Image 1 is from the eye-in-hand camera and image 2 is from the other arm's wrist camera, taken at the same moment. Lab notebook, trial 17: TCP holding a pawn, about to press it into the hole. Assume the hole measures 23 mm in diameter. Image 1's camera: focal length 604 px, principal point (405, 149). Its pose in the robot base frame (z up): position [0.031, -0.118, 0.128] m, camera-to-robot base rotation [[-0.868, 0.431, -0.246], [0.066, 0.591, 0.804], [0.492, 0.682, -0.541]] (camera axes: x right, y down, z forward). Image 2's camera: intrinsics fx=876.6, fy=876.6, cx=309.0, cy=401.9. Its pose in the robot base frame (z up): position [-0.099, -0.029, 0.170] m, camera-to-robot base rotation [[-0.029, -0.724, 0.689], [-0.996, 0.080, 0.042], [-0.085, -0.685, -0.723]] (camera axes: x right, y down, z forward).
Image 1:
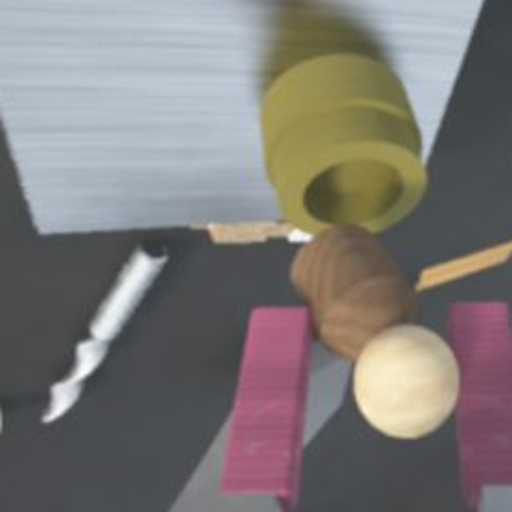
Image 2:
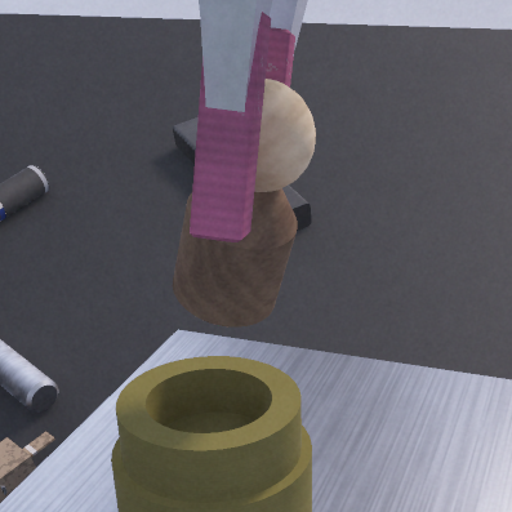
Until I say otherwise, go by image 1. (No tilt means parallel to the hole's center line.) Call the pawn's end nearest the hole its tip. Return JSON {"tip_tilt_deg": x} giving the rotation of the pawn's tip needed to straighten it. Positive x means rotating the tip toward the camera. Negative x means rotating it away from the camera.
{"tip_tilt_deg": 15}
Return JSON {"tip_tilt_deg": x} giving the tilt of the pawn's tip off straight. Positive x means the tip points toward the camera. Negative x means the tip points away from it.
{"tip_tilt_deg": -15}
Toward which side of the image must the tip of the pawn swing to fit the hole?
Right
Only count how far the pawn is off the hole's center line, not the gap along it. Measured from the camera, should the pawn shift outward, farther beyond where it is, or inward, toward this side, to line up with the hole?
Outward
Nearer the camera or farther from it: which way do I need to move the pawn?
Farther from it.
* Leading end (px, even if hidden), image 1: (335, 261)
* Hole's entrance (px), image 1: (354, 194)
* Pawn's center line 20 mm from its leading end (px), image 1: (376, 329)
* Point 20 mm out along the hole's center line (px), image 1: (371, 269)
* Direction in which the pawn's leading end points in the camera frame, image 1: [-0.45, -0.45, 0.78]
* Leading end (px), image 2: (224, 293)
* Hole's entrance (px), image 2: (209, 399)
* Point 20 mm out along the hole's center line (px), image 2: (202, 298)
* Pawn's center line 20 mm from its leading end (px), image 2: (246, 199)
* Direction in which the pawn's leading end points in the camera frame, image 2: [-0.25, 0.67, 0.70]
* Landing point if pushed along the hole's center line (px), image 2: (228, 381)
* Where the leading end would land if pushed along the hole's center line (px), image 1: (322, 193)
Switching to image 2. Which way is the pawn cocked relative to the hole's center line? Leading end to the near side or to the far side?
Far side
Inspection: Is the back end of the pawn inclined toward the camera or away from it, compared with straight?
The back end is inclined 17° toward the camera.
